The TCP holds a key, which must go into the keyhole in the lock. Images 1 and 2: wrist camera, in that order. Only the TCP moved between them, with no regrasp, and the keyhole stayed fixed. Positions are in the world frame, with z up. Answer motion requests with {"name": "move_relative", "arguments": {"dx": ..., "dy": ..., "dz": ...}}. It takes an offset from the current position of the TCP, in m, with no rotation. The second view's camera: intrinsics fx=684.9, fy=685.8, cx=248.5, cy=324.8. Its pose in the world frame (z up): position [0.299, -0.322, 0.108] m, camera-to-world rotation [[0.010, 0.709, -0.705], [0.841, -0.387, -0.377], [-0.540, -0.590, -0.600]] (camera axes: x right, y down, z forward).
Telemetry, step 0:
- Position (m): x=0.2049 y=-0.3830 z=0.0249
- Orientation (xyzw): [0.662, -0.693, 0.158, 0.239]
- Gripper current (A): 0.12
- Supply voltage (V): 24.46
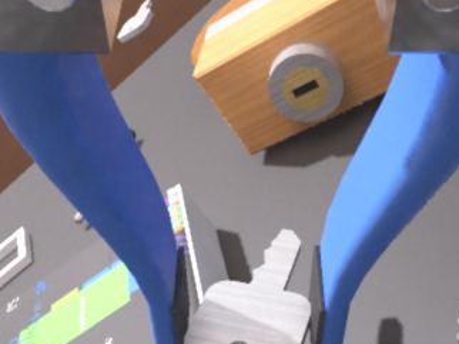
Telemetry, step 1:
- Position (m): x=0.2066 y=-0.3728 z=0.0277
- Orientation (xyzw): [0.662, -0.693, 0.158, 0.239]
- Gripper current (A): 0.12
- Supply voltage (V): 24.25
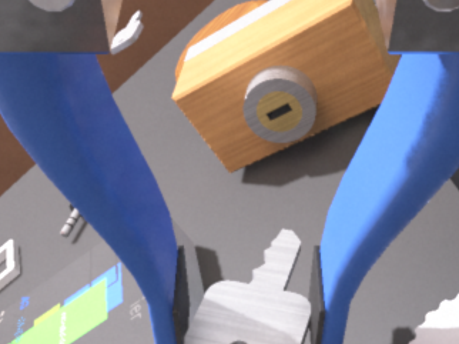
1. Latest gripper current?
0.12 A

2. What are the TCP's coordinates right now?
x=0.2066 y=-0.3728 z=0.0277
